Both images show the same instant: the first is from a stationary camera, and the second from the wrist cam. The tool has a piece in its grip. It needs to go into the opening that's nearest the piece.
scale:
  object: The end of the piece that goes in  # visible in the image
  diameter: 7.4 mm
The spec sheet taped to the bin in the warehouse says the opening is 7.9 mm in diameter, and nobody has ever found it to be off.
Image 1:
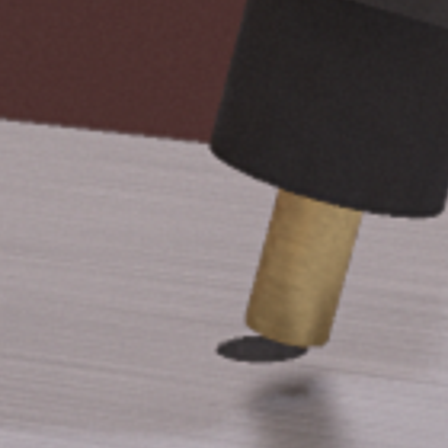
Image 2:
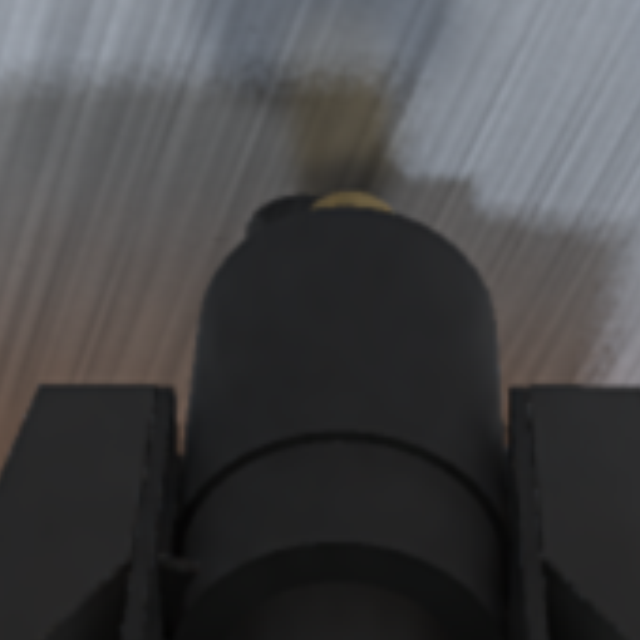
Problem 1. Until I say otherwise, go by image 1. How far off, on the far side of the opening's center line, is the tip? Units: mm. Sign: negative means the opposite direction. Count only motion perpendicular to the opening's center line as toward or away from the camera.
-4.0
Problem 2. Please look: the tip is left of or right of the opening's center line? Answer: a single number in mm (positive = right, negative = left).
2.0
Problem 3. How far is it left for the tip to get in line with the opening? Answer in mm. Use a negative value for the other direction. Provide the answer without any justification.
2.0
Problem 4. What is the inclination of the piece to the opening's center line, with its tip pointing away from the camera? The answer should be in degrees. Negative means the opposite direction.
-1.0
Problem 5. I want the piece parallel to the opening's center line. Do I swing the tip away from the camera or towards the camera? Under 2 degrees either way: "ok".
ok
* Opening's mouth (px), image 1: (261,349)
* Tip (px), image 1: (285,332)
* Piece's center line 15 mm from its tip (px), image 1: (330,166)
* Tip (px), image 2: (350,234)
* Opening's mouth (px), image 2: (300,234)
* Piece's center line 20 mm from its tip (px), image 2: (346,385)
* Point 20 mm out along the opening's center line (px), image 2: (307,438)
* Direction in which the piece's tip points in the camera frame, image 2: [-0.02, -0.59, 0.81]
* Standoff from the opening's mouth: 2.7 mm
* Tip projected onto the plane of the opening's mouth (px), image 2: (349,208)
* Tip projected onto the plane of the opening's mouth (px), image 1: (285,362)
